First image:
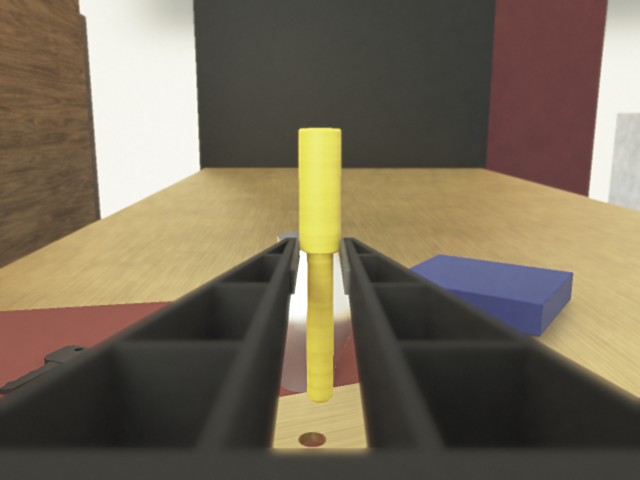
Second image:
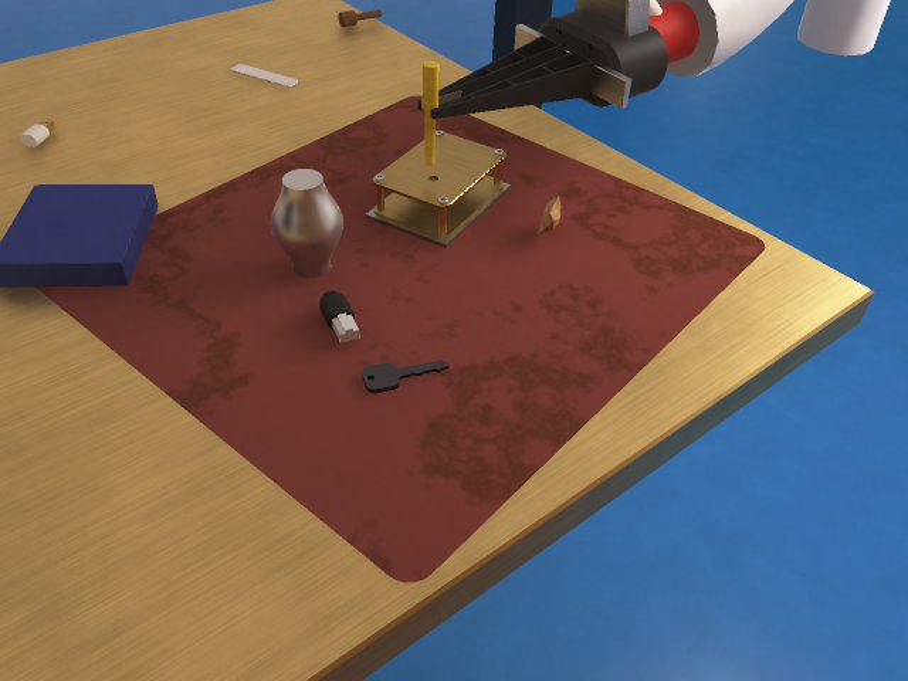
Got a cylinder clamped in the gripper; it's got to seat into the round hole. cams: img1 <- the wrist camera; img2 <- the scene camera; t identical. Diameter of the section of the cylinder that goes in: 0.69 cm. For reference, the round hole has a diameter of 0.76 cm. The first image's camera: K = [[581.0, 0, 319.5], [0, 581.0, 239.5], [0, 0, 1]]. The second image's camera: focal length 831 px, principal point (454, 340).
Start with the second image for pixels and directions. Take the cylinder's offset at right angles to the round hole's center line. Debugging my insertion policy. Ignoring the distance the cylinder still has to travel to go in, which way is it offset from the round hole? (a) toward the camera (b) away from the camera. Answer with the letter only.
b

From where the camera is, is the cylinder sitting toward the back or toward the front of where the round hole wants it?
back

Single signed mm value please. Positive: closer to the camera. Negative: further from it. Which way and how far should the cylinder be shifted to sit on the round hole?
1

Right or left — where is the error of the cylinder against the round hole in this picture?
Left

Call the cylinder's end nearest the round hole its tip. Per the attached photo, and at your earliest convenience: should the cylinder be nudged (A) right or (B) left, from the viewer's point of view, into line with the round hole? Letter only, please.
A

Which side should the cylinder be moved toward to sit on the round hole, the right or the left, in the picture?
right
